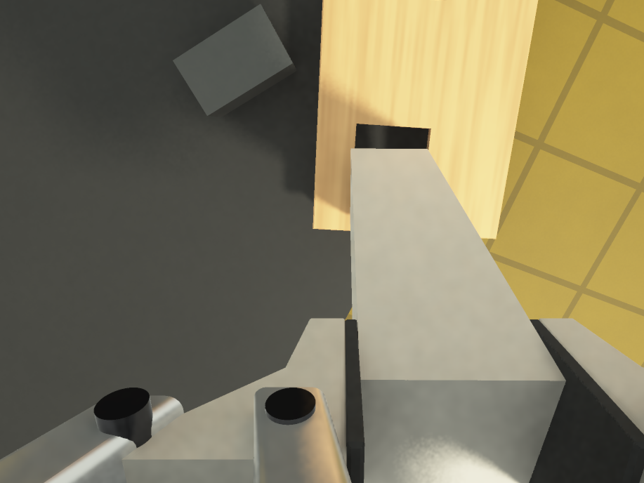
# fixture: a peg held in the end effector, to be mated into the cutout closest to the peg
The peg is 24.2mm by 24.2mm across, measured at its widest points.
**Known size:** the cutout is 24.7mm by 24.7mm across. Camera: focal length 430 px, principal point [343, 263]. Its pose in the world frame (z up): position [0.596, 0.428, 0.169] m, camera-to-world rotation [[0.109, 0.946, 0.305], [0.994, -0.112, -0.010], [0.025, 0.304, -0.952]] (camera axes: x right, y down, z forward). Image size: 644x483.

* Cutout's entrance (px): [390, 164]

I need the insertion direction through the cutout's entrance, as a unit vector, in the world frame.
[0.00, 0.00, -1.00]

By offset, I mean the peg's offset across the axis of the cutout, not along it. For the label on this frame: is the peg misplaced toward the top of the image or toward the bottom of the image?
Bottom

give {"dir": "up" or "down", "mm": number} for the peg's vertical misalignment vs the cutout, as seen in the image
{"dir": "down", "mm": 6.3}

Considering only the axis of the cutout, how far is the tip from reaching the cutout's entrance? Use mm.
Hard to tell from nearly end-on: about 0 to 8 mm. A look from the side would settle it.

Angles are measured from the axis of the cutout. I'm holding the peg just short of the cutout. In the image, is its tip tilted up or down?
Up
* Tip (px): [387, 185]
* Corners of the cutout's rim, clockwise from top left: [356, 123], [431, 128], [422, 203], [351, 198]

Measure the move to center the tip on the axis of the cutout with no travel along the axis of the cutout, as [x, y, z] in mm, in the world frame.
[-6.1, 2.2, 0.0]
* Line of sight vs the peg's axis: 21 degrees
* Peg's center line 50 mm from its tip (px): [405, 261]

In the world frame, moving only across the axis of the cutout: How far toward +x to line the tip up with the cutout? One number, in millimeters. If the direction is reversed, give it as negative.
-6.1
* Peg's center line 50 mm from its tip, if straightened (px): [415, 215]
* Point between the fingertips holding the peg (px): [435, 386]

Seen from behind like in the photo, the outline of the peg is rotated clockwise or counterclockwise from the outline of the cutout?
counterclockwise

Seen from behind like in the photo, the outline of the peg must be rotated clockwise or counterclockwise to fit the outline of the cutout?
clockwise
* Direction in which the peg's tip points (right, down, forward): [0.00, -0.51, 0.86]
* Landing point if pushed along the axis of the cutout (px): [385, 183]

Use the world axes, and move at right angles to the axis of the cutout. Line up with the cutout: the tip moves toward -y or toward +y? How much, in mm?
+y, 2.2 mm

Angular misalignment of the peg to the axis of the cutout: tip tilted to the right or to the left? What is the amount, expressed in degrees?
Right, 2 degrees

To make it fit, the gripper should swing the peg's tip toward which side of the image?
Left
